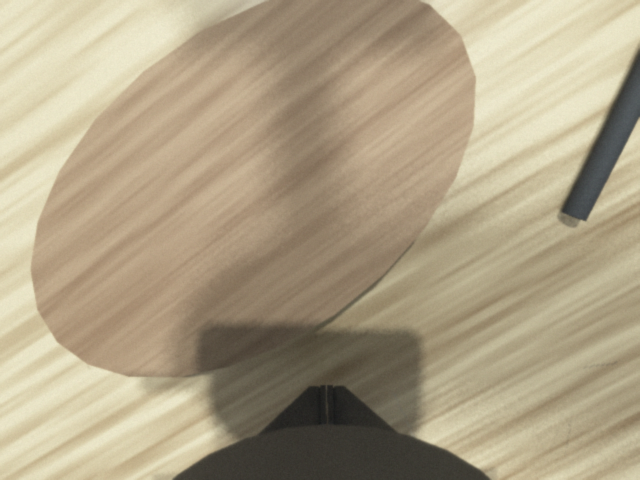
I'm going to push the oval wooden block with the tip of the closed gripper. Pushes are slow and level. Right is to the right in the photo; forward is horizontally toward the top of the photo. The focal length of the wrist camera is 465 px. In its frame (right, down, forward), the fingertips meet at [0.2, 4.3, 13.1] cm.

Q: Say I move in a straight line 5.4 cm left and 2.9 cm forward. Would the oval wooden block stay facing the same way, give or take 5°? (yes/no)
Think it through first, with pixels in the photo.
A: The push goes from [326, 392] to [125, 293].
In the photo, it goes mostly left.
The center of mass is at [249, 195].
The push's line passes below the center of mass.
Pushing left, below the center of mass, turns it clockwise.
Answer: no

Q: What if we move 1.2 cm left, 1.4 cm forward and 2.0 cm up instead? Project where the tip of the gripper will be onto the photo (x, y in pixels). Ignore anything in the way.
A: [276, 382]

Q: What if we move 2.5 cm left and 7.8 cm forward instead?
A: [225, 104]
